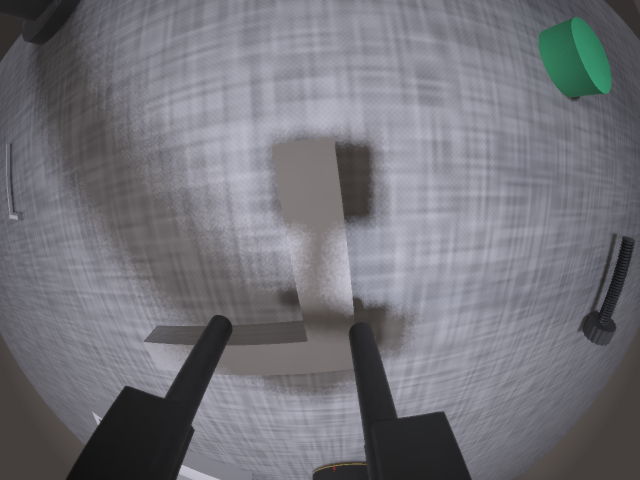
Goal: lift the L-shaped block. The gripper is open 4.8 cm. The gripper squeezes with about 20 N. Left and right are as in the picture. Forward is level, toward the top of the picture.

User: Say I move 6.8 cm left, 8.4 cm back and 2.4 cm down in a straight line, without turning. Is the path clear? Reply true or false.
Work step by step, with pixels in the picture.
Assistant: Path of the gripper's tip: (289, 329) to (208, 391)
Height above the table: 2.5 cm to 0.1 cm
After 3.3 cm, a finger hits the L-shaped block at (310, 366).
Answer: false
